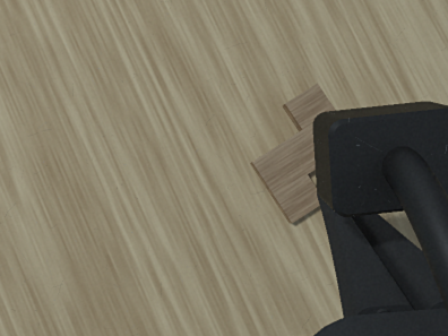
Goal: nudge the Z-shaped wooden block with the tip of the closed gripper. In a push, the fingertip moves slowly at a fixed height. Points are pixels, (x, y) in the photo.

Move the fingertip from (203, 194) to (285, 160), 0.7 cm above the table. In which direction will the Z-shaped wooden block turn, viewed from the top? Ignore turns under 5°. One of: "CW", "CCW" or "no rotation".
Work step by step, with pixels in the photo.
In the photo, it goes mostly right.
The center of mass is at (303, 152).
The push's line passes through the center of mass.
Pushing right, through the center of mass, slides it with almost no turn.
Answer: no rotation
